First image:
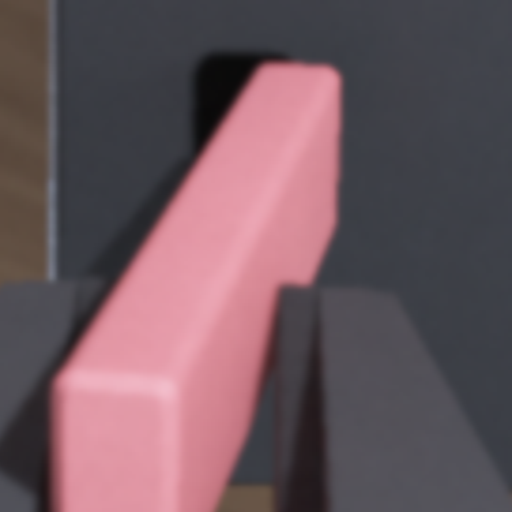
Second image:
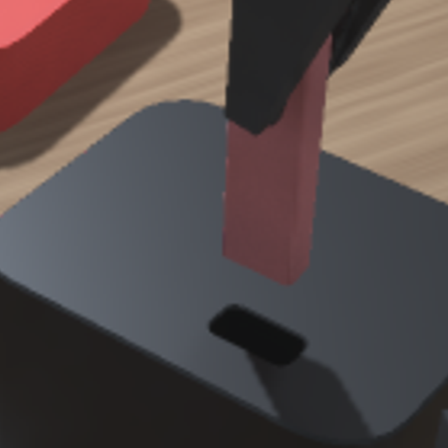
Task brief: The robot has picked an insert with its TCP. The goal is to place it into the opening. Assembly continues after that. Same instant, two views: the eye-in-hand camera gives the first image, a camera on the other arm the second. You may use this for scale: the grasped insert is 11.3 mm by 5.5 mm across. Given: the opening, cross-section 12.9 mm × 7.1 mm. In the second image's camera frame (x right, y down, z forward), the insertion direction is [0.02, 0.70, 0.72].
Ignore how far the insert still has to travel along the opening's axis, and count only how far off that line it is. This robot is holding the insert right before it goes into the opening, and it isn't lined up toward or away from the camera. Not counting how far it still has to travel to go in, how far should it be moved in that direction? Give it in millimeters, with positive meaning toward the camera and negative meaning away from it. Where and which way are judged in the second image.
+4 mm

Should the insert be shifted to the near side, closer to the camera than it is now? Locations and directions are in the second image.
Yes

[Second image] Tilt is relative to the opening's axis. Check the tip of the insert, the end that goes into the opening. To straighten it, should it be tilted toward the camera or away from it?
Toward the camera
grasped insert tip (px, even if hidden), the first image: [295, 149]
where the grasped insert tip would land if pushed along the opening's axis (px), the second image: [256, 315]
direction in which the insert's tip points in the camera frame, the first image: [0.12, -0.31, 0.94]
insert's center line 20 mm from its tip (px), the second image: [272, 153]
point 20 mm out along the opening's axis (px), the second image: [276, 221]
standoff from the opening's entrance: 10 mm

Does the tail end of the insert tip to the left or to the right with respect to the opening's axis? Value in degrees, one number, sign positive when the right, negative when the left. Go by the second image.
-4

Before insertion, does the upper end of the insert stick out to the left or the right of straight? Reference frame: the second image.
left
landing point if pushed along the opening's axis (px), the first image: [294, 114]
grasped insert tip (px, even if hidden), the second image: [264, 262]
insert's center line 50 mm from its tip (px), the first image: [170, 390]
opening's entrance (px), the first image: [243, 148]
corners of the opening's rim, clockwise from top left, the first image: [193, 54], [298, 57], [292, 240], [190, 237]
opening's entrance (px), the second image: [257, 334]
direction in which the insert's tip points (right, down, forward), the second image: [0.11, 0.62, 0.78]

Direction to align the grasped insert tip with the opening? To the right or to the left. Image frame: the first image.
left
